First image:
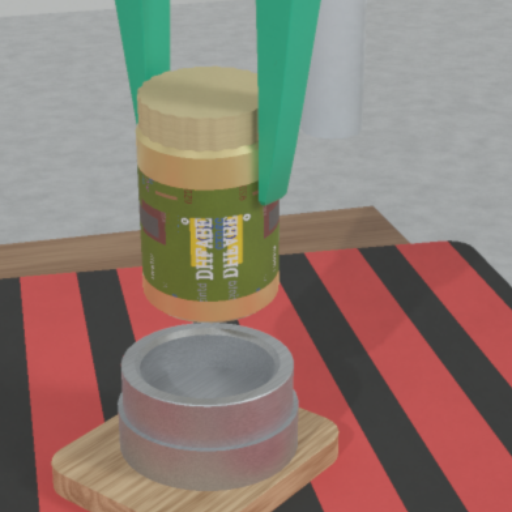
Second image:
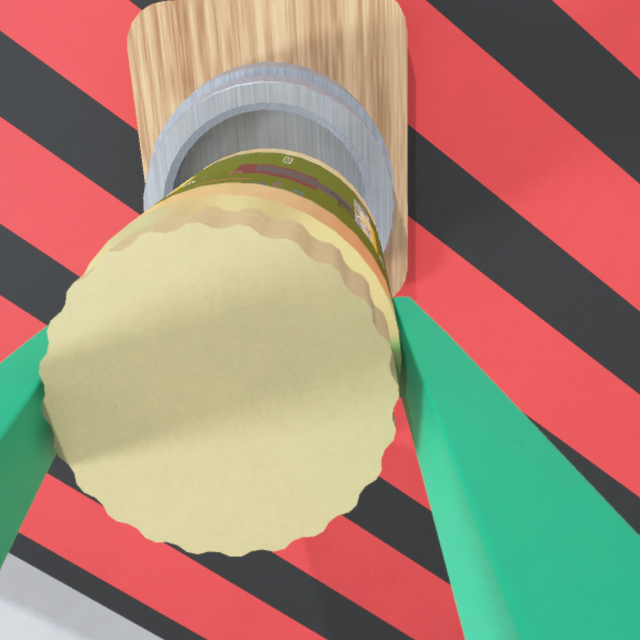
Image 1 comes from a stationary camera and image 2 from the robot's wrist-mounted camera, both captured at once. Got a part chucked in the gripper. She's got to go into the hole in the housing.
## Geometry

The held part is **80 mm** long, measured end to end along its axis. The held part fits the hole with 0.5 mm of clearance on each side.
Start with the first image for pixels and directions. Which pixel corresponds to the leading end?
(210, 289)
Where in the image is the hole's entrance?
(207, 361)
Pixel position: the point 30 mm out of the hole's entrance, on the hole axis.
(205, 290)
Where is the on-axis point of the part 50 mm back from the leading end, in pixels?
(208, 169)
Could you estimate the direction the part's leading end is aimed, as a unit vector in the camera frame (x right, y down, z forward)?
[0.03, 0.88, 0.47]
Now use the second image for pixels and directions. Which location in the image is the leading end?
(270, 259)
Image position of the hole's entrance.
(268, 211)
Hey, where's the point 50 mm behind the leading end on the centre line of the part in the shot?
(243, 329)
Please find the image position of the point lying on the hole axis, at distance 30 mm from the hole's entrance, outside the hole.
(265, 245)
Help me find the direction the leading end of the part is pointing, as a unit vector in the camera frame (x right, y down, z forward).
[0.08, -0.31, 0.95]
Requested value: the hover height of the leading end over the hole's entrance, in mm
28.8 mm
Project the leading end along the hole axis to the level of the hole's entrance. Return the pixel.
(272, 225)
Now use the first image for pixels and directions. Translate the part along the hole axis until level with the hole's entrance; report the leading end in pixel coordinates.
(211, 356)
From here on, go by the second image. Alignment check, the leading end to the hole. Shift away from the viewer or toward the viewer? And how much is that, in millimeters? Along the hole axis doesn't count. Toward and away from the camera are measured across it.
toward, 3.7 mm
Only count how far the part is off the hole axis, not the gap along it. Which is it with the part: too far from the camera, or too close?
Too far from the camera, 3.7 mm.
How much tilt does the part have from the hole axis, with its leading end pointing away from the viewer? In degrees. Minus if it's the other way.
4
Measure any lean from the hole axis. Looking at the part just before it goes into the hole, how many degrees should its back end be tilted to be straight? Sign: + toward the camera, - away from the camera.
-4°
